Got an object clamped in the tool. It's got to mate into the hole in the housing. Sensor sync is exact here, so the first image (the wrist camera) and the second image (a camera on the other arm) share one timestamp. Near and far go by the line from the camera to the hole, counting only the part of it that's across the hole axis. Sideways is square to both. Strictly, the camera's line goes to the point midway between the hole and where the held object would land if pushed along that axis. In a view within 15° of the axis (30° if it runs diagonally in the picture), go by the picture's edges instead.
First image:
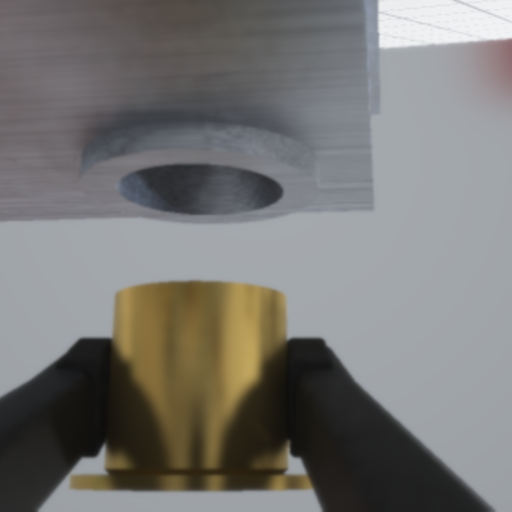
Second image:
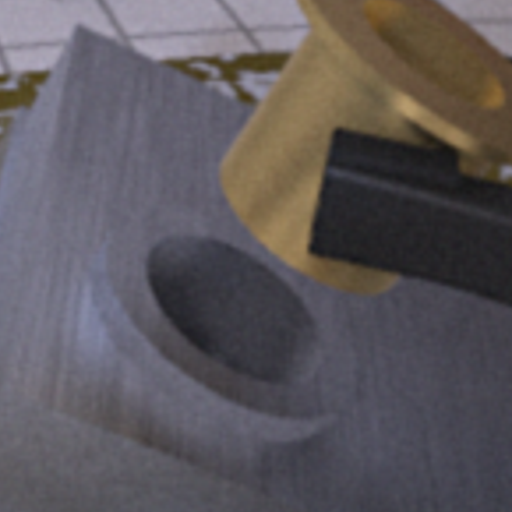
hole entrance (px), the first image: (200, 191)
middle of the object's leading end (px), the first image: (201, 298)
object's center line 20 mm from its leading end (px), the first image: (198, 420)
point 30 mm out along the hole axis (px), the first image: (194, 360)
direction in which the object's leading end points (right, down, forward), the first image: [0.00, -0.94, 0.35]
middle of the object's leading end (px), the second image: (312, 217)
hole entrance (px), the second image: (236, 306)
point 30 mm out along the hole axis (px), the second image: (346, 155)
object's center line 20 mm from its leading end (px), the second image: (391, 109)
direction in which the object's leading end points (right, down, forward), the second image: [-0.42, 0.61, 0.67]
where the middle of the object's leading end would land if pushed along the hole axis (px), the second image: (241, 312)
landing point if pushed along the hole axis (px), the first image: (205, 190)
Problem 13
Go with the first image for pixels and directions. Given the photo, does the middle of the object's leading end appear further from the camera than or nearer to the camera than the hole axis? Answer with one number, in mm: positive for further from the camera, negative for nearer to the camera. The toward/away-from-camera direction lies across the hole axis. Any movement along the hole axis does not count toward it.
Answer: -1.0
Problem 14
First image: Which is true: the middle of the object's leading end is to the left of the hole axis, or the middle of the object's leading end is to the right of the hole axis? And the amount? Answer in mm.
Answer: 0.8 mm right
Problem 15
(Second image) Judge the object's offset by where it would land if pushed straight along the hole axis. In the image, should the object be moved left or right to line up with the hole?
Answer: Left
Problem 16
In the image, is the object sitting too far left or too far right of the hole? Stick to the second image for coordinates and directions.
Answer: Right
